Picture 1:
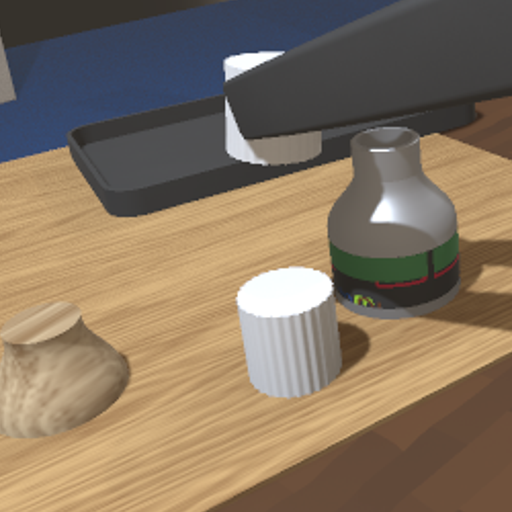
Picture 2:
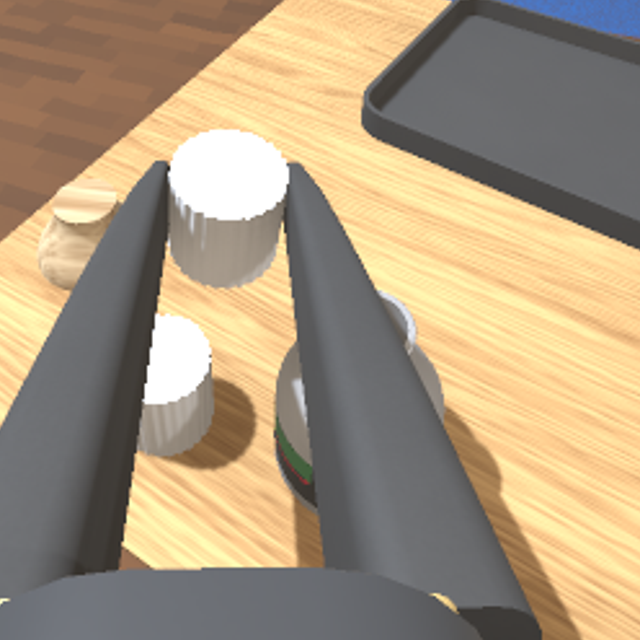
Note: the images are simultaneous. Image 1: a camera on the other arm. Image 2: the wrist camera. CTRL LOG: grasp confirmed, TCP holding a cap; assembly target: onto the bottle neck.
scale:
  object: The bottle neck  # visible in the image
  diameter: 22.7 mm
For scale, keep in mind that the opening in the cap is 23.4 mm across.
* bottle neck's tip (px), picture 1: [384, 138]
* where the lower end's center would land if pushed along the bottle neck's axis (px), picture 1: [277, 173]
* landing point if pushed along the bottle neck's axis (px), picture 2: [223, 262]

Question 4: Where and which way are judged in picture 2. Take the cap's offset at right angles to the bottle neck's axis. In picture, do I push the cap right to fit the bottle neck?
Yes

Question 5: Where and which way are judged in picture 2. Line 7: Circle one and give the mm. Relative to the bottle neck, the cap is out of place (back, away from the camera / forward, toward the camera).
Back, away from the camera, 16.5 mm

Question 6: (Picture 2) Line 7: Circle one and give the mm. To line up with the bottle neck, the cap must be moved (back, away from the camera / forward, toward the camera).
Forward, toward the camera, 16.5 mm

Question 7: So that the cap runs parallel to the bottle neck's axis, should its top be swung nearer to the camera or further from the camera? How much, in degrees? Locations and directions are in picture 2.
further, 5°
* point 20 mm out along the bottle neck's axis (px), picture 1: [379, 79]
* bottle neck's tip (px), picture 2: [369, 324]
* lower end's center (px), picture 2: [223, 241]
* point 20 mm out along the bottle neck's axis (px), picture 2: [377, 269]
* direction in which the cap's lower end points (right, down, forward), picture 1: [-0.04, 0.95, 0.31]
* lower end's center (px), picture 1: [274, 149]

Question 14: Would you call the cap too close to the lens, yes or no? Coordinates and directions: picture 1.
Yes

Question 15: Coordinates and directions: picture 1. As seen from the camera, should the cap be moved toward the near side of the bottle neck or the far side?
far

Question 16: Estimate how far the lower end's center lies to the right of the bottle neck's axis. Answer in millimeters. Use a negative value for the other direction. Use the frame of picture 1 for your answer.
-34.5

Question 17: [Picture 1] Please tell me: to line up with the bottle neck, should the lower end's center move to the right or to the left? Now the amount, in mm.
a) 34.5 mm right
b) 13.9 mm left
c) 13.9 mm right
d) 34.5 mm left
a
